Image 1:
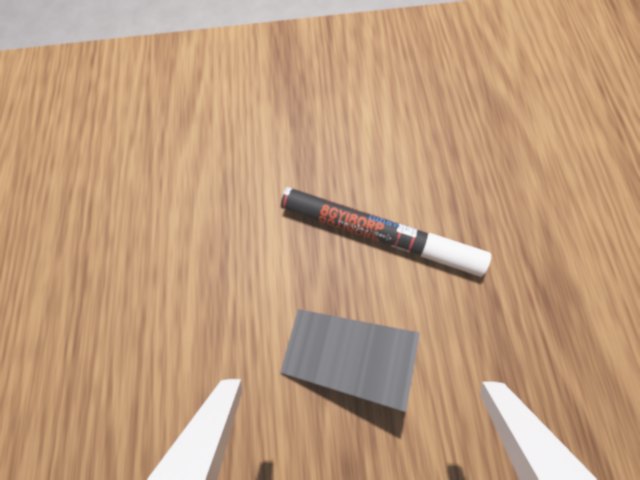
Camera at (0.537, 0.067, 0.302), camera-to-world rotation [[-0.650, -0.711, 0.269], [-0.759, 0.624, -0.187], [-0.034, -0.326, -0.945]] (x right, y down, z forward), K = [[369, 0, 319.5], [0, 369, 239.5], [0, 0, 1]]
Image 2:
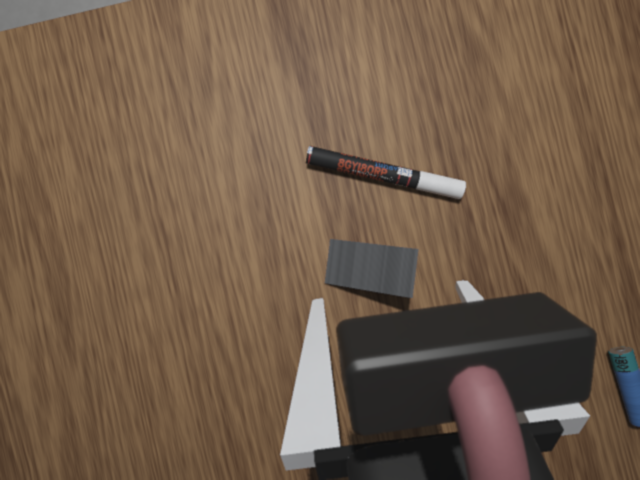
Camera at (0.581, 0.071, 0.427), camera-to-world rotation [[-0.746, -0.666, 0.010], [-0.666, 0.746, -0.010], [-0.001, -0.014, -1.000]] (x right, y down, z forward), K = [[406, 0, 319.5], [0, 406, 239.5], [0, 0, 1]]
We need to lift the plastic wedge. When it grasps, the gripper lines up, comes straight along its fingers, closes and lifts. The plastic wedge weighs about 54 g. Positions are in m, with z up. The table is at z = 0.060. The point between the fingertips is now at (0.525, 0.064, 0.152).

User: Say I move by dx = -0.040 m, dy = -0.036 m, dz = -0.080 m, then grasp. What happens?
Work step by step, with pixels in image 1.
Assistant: Open fingertips: (364, 392) and (524, 393)
Their height above the table: 0.013 m
Way in: a finger hits the plastic wedge at (366, 398).
Answer: A finger hits the plastic wedge on the way in.
